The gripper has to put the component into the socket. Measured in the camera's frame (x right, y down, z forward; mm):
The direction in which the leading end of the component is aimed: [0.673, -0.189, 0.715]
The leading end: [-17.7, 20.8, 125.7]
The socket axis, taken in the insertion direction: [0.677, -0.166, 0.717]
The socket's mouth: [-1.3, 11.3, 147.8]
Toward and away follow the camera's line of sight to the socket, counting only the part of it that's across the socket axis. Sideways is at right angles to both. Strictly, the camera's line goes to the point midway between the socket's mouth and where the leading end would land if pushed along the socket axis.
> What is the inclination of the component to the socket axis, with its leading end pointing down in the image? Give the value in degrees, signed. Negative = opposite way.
-1

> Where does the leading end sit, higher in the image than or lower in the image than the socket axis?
Lower

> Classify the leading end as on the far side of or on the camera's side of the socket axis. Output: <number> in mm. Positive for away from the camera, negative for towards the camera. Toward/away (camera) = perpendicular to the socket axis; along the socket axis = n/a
-2
